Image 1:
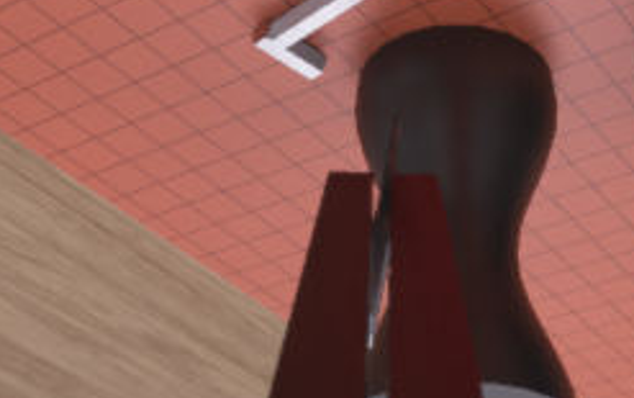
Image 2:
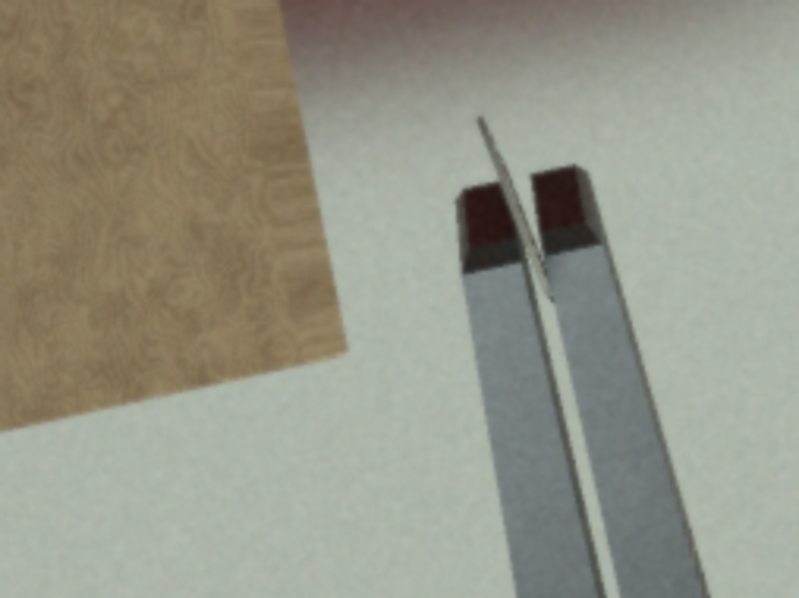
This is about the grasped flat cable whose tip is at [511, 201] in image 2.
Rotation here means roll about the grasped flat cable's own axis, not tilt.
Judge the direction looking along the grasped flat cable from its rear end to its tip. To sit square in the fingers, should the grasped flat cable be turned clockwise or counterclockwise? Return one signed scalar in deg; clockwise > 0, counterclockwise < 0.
-9
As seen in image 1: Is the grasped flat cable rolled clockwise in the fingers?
yes
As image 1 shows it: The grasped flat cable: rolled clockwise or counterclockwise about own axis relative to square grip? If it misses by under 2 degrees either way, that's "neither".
clockwise
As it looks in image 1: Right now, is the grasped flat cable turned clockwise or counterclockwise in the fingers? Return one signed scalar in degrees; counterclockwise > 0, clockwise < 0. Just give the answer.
-9
